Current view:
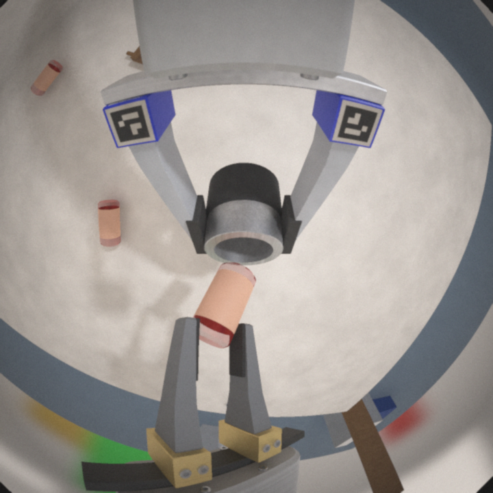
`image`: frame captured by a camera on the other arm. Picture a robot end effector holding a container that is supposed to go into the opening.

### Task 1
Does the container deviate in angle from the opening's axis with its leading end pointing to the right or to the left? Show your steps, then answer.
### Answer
Leading end at [238, 272]
30 mm back along its center line: [217, 316]
If it were straight, that would be at [238, 323]
The difference has a component of 20.0 px to the left
At about 1.85 px/mm, that's 20.0 / 1.85 = 10.8 mm
Its rear end leans asin(10.8 / 30) = 21° that way, so its leading end points to the right
So: Right

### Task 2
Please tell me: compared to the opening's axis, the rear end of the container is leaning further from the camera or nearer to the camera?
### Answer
Nearer

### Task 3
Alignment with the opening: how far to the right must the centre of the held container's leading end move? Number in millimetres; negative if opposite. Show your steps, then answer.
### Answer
Leading end at [238, 272], opening at [243, 251]
Gap along the axis ≈ 7.6 mm
Pushed straight in, it lands at [239, 260]
Its miss has a component of 4.5 px to the left
Scale that way ≈ 1.73 px/mm
Offset = 4.5 / 1.73 = 2.6 mm
So: 2.6

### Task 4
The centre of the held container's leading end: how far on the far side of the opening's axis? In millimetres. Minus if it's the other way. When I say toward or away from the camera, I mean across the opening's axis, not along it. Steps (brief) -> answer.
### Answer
Leading end at [238, 272], opening at [243, 251]
Gap along the axis ≈ 7.6 mm
Pushed straight in, it lands at [239, 260]
Its miss has a component of 8.9 px further from the camera
Scale that way ≈ 0.69 px/mm
Offset = 8.9 / 0.69 = 12.9 mm
So: 12.9
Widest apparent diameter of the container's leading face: 32 px
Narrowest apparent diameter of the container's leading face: 15 px
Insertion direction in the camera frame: [0.01, -0.89, 0.45]
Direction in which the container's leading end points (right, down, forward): [0.36, -0.73, 0.58]
